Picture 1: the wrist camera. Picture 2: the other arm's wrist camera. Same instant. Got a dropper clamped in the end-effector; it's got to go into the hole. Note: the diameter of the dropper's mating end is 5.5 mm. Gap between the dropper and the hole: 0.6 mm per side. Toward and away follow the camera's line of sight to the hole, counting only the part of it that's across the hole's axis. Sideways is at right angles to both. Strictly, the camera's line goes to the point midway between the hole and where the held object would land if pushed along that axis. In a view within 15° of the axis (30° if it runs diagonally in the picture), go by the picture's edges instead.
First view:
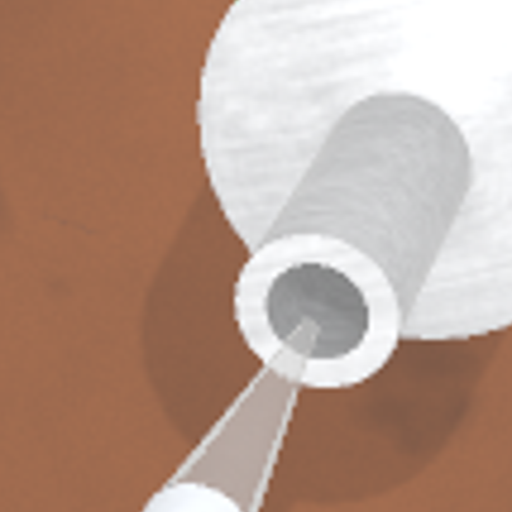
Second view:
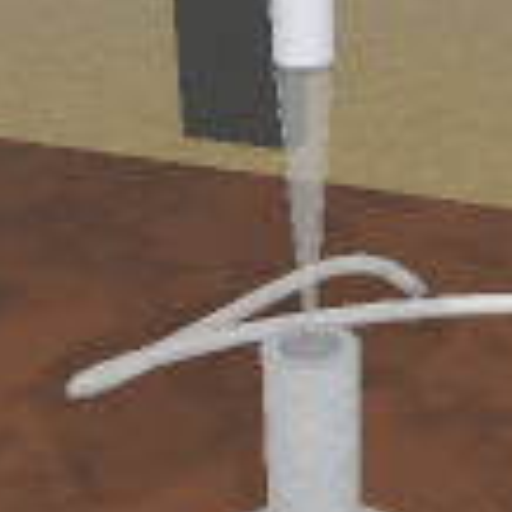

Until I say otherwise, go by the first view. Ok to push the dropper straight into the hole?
Yes. It's lined up and straight, so guide it straight in.
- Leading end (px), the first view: (309, 325)
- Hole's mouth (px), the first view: (317, 312)
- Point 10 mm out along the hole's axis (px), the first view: (283, 374)
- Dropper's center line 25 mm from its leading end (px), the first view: (214, 499)
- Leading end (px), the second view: (309, 326)
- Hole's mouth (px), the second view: (310, 344)
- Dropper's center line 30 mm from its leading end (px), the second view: (303, 48)
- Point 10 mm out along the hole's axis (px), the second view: (308, 261)
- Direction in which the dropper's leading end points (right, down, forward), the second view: [0.01, 0.90, 0.43]
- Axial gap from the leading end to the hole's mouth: 0.2 cm
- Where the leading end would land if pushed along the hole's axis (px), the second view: (310, 344)
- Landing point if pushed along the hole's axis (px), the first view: (317, 312)

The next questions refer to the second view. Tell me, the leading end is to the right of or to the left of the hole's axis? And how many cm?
0.0 cm
